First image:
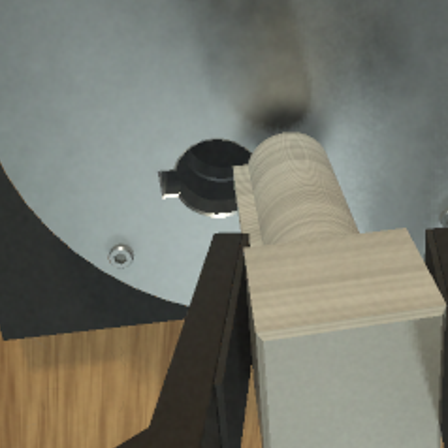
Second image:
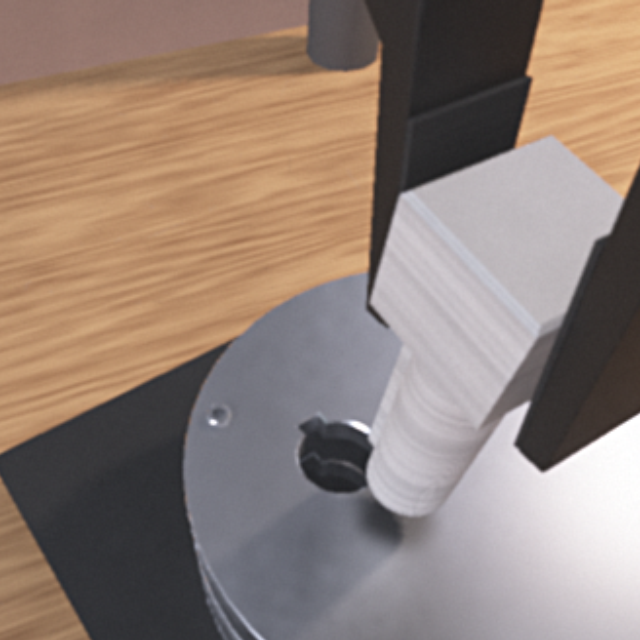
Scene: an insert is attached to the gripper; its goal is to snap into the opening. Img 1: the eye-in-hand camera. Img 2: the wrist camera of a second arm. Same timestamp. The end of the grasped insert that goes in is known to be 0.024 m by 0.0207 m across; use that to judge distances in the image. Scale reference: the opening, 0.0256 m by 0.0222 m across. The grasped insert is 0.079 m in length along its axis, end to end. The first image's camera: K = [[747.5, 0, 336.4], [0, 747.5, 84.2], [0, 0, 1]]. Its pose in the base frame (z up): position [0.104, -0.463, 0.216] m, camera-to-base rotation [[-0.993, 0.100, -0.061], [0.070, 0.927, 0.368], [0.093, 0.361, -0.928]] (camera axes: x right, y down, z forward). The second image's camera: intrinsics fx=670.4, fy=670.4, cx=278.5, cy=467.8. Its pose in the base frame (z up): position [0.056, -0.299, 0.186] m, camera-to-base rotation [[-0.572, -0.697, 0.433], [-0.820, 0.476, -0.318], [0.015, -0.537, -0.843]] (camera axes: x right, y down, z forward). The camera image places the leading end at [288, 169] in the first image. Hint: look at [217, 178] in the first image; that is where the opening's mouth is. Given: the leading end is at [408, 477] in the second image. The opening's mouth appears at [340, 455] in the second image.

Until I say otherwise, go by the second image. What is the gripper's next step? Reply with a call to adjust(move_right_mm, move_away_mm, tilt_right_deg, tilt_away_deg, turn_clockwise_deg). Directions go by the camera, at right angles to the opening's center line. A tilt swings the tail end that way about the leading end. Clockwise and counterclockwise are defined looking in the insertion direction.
adjust(-18.0, 7.8, -4, 4, -3)
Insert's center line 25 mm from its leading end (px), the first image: [303, 220]
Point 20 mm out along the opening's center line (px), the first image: [213, 218]
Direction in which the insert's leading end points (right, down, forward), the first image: [-0.19, -0.35, 0.92]
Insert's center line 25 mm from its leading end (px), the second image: [437, 423]
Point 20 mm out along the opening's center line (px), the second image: [347, 408]
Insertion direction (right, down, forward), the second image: [-0.02, 0.54, 0.84]
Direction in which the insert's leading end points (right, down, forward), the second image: [-0.07, 0.46, 0.88]
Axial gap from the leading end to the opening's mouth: 9.1 mm
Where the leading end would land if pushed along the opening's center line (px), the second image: [402, 496]
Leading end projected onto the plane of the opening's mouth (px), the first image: [287, 152]

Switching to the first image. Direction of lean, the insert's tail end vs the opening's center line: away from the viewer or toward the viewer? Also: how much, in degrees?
1° toward
